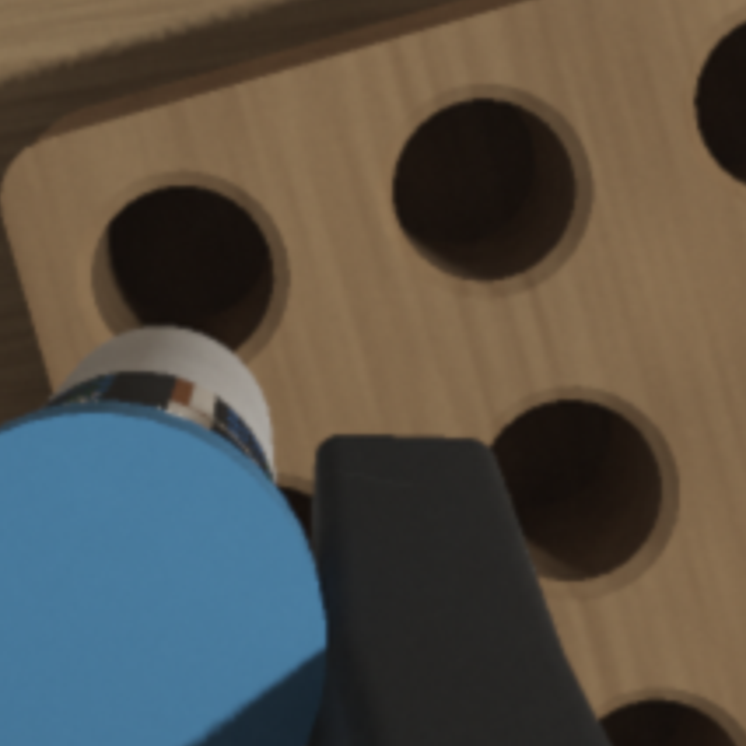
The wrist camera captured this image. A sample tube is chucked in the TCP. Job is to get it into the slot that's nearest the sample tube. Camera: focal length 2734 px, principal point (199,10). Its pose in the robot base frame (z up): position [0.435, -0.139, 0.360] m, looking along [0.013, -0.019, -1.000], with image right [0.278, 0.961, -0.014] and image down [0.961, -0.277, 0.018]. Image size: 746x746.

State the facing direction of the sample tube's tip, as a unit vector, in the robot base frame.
[0.07, -0.02, -1.00]

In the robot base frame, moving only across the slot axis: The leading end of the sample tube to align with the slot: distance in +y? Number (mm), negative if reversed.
1.2

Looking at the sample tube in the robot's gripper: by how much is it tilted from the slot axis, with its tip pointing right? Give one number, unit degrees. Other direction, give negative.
0

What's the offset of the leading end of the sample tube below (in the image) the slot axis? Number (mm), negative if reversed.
4.0

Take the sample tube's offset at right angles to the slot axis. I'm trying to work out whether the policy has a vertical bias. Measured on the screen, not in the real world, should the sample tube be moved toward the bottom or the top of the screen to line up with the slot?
Top

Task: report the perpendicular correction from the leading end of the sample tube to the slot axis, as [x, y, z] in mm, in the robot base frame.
[-3.8, 1.2, 0.0]

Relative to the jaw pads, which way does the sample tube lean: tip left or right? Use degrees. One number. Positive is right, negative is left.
1

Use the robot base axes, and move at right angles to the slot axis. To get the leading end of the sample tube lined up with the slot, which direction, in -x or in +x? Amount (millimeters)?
-x, 3.8 mm

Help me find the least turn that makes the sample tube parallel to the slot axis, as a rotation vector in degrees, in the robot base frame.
[1, 4, 0]

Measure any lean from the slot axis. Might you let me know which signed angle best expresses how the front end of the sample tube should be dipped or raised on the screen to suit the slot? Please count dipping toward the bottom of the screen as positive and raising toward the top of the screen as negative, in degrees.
-4°

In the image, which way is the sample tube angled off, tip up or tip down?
Tip down
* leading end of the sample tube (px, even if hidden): (161,436)
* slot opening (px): (182,278)
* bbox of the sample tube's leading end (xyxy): [63, 337, 259, 535]
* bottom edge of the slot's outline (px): (182,370)
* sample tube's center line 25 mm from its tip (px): (150,471)
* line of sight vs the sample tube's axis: 6°
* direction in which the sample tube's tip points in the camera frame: [0.02, 0.05, 1.00]
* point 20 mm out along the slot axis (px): (178,300)
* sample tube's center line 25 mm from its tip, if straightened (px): (151,496)
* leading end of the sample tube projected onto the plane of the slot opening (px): (181,314)
